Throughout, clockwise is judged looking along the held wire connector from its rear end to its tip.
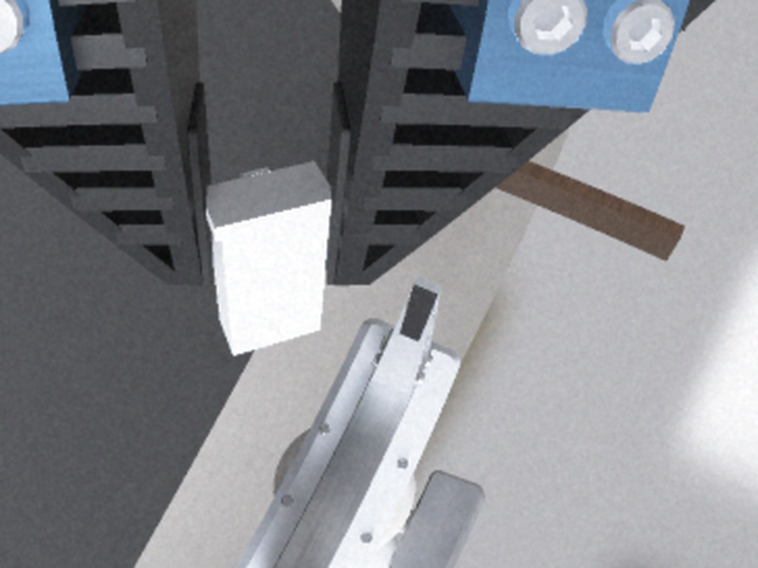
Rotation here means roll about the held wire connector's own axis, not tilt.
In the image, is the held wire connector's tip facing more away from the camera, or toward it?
Away

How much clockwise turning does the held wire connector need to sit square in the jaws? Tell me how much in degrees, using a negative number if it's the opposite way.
19
